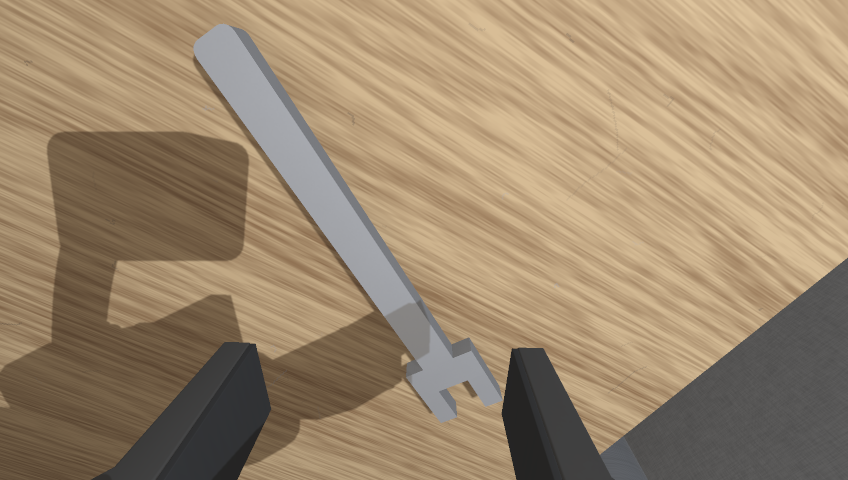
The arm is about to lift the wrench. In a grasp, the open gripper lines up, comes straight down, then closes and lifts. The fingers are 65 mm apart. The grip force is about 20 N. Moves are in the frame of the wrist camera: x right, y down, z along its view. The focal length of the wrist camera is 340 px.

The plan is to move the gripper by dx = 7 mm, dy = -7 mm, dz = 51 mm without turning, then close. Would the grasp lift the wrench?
Yes.

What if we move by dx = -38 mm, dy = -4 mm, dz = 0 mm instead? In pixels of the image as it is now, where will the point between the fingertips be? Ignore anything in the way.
(242, 364)

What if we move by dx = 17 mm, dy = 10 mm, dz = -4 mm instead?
(449, 425)

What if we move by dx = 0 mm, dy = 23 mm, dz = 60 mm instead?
(400, 375)

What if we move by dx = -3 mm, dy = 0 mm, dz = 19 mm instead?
(383, 355)

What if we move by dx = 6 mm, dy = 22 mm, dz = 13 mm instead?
(410, 433)
